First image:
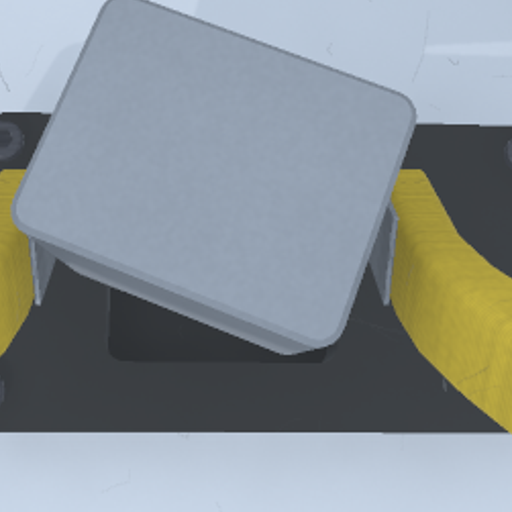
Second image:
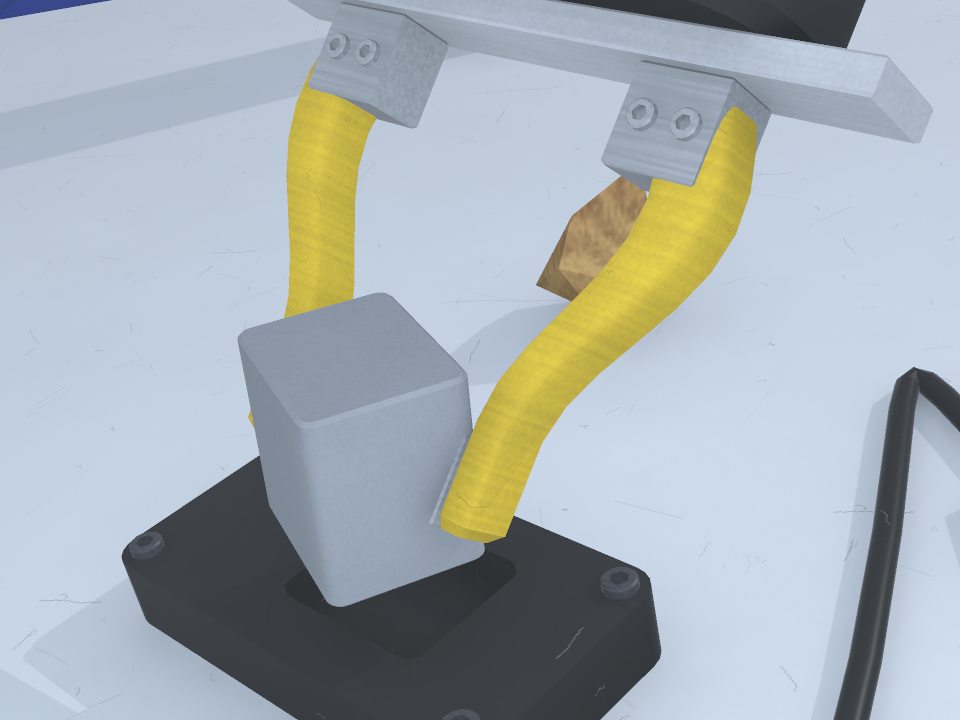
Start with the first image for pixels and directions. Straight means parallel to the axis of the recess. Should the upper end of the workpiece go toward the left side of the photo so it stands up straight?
No

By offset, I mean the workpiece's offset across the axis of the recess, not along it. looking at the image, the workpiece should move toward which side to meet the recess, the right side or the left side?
the right side

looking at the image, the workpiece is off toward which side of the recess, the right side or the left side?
the left side

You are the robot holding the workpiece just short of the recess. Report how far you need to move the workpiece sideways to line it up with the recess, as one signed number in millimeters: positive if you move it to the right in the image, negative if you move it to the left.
+2 mm

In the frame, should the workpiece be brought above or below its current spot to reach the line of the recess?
Below

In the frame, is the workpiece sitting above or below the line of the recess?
Above

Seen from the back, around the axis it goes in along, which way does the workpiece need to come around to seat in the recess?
Counterclockwise

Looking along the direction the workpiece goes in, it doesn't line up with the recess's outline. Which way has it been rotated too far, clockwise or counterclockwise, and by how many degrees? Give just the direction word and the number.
clockwise 21.2

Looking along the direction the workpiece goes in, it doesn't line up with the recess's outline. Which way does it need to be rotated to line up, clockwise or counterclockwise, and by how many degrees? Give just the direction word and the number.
counterclockwise 21.2

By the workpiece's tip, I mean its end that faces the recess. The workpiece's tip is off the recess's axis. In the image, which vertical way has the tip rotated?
Up

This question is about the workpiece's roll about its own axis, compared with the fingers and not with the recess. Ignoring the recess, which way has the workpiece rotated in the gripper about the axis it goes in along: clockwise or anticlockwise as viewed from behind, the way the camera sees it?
clockwise

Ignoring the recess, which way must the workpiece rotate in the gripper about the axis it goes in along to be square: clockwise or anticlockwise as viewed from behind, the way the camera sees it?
anticlockwise
